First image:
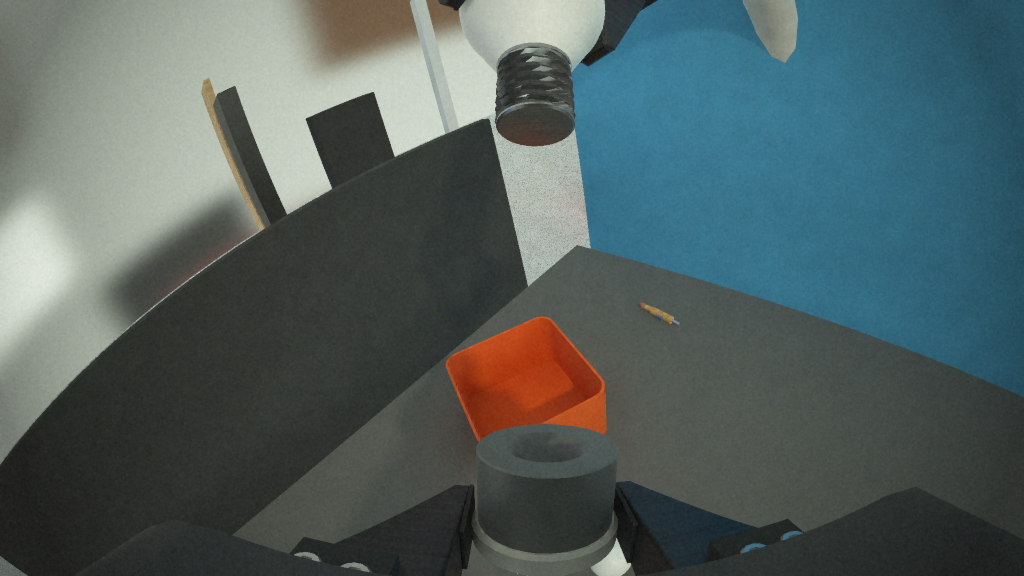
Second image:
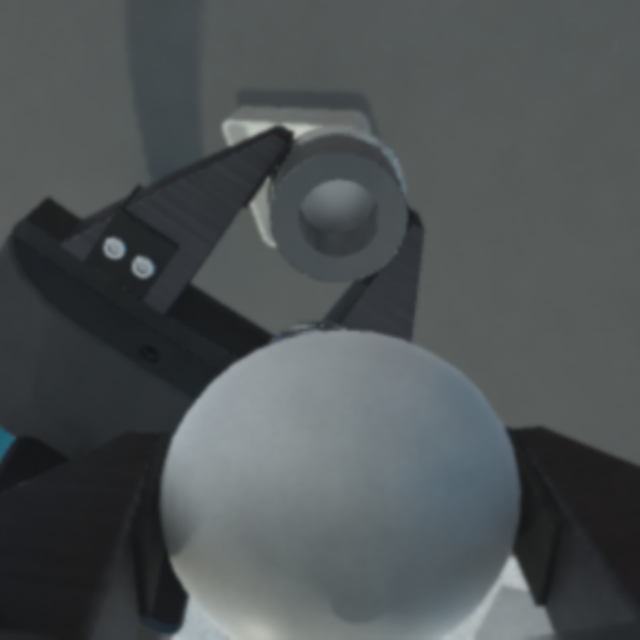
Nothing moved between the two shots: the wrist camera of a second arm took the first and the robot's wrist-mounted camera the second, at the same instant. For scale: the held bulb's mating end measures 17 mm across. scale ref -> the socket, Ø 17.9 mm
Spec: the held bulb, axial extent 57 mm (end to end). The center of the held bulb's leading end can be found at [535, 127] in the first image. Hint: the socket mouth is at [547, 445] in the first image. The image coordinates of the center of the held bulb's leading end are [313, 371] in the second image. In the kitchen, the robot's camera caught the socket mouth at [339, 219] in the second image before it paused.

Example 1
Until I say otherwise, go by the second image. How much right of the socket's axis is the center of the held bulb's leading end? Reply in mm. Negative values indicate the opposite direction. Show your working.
Leading end at [313, 371], socket at [339, 219]
Gap along the axis ≈ 66.7 mm
Pushed straight in, it lands at [313, 231]
Its miss has a component of 26.2 px left
Scale that way ≈ 4.54 px/mm
Offset = 26.2 / 4.54 = 5.8 mm
So: -5.8

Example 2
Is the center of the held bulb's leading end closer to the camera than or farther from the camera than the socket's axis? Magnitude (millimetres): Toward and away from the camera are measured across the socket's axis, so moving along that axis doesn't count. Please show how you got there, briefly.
The second image: leading end at [313, 371], socket at [339, 219]
The first image: leading end at [535, 127], socket at [547, 445]
Let g be the gap along the axis, d the offset away from the second image's camera, and s the offset to the right in the second image
s ≈ -5.8 mm
In the second image it looks 22.4 mm out along the axis: 0.3 g + 0.95 d + 0.05 s = 22.4
In the first image it looks 59.7 mm out along the axis: 0.93 g - 0.28 d + 0.25 s = 59.7
Solving: g = 66.6 mm, d = 2.8 mm
So: farther, 2.8 mm

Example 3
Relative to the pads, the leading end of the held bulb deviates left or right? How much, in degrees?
left, 2°

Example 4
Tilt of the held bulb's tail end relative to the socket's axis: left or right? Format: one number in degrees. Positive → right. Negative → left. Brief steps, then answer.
Leading end at [313, 371]
50 mm back along its center line: [352, 558]
If it were straight, that would be at [311, 601]
The difference has a component of 42.7 px right
At about 10.76 px/mm, that's 42.7 / 10.76 = 4.0 mm
Its tail end leans asin(4.0 / 50) = 5° that way, so its leading end points left
So: +5

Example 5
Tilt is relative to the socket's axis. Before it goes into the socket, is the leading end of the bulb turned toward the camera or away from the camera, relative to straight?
away

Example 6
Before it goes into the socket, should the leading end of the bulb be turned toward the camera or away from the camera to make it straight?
toward
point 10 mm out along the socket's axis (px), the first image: [548, 402]
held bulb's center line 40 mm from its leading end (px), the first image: [531, 6]
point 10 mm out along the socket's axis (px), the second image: [340, 233]
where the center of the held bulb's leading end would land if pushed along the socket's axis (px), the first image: [534, 456]
